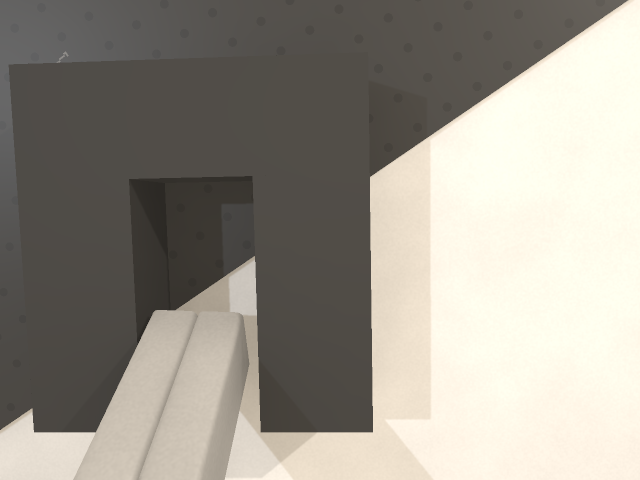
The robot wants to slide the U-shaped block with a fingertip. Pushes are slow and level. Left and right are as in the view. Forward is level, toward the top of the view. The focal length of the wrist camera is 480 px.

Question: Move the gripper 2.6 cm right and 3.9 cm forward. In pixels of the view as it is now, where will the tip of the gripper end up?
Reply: (301, 189)

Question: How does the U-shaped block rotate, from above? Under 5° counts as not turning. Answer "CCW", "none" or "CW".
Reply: CCW
